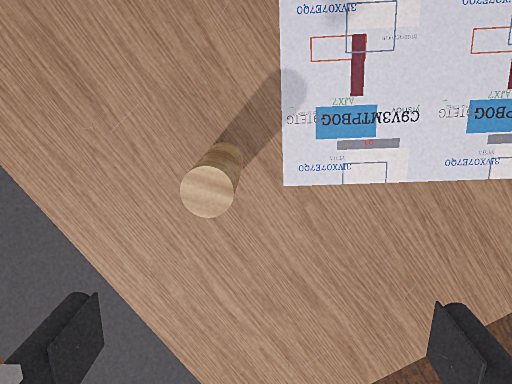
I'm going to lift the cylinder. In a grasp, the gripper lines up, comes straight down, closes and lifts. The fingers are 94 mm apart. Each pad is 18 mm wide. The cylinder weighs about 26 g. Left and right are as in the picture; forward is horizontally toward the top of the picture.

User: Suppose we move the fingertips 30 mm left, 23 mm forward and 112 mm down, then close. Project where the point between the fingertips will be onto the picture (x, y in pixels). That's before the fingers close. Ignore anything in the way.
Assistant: [214, 162]

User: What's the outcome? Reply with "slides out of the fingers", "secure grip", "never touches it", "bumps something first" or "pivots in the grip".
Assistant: secure grip

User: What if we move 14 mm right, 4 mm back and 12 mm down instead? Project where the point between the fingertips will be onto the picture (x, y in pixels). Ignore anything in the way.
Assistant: [307, 311]

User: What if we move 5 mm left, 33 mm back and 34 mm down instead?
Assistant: [251, 340]

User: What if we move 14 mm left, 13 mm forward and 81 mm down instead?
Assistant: [238, 194]
